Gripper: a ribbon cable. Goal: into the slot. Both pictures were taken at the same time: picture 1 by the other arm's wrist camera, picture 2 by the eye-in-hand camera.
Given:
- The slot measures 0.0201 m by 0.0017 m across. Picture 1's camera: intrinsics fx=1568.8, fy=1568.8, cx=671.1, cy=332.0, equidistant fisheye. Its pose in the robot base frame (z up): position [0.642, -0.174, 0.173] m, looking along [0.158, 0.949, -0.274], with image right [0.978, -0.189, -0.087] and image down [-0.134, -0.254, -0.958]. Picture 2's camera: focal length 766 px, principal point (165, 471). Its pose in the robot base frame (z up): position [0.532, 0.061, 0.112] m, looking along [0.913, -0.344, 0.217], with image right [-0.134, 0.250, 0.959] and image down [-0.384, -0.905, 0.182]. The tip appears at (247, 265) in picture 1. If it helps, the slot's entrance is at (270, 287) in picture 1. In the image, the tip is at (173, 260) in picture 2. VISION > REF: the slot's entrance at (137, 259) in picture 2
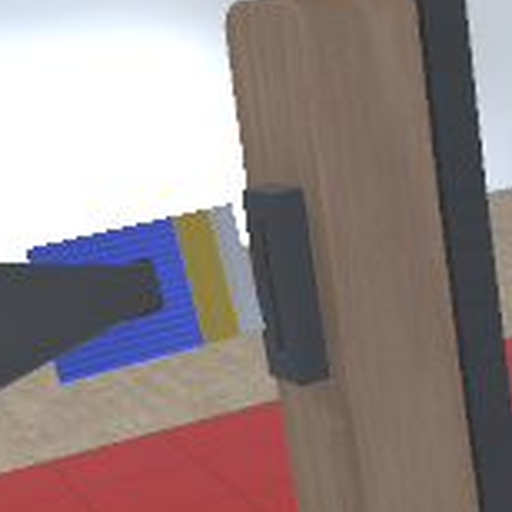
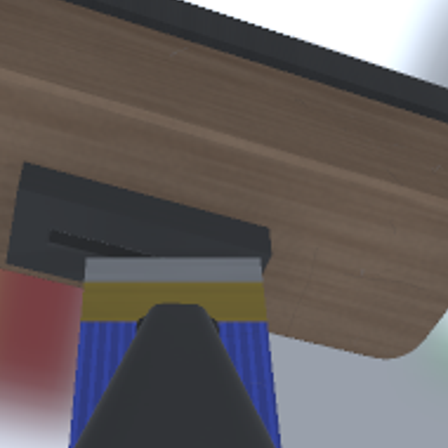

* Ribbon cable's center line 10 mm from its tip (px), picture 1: (186, 280)
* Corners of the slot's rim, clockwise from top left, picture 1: (257, 220), (263, 221), (283, 354), (278, 352)
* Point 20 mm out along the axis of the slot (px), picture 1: (148, 321)
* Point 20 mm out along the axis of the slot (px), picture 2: (129, 389)
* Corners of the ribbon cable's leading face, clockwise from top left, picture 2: (87, 258), (259, 258), (258, 263), (88, 263)
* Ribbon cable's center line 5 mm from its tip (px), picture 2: (173, 290)
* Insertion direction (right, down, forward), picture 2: [0.02, -0.80, 0.60]
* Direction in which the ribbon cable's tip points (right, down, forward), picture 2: [0.00, -0.81, 0.59]
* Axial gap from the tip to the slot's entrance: 2.0 mm
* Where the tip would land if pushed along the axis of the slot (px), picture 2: (173, 249)
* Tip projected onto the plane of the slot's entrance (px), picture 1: (259, 262)
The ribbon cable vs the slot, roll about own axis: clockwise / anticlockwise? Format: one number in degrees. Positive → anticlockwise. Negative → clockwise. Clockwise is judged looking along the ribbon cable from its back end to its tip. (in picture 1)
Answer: 16
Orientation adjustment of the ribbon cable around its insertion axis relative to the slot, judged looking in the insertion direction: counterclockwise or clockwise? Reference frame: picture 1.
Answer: clockwise
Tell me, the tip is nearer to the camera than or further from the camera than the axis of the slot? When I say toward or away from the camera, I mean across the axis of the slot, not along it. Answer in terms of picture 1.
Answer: Further
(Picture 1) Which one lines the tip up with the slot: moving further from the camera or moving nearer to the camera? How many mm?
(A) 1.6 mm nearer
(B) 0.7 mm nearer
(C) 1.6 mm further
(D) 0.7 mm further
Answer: A
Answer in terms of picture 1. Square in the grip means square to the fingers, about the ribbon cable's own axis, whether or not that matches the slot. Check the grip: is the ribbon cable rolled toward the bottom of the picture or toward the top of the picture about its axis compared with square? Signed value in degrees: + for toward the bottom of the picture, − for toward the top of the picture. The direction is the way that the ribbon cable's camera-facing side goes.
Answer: 0
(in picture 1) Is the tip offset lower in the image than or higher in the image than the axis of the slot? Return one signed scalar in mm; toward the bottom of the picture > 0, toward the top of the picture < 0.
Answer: -4.0
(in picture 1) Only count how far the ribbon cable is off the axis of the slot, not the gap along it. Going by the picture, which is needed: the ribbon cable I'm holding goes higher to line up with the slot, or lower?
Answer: lower
